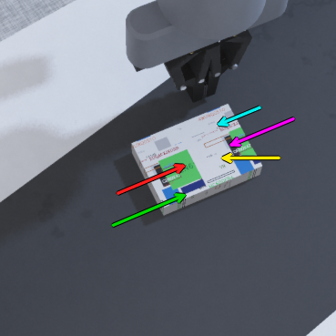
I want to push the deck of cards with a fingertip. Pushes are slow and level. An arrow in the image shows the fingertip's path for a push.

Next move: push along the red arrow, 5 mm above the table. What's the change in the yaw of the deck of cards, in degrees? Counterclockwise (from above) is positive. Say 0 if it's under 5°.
0
